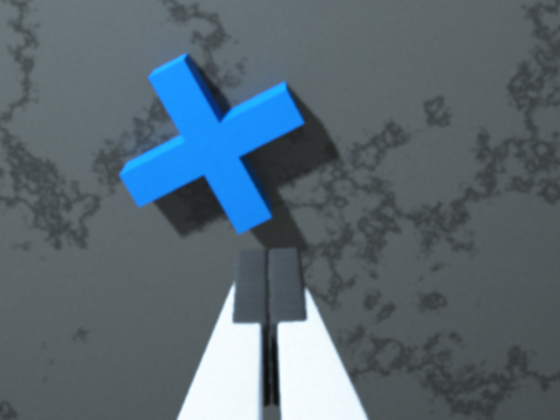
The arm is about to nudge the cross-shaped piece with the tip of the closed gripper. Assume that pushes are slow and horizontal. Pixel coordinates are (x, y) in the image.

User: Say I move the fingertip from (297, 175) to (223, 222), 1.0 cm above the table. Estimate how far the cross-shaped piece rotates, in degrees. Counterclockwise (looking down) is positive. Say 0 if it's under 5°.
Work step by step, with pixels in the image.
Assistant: In the image, it goes mostly left.
The center of mass is at (213, 143).
The push's line passes below the center of mass.
Pushing left, below the center of mass, turns it clockwise.
Answer: -31
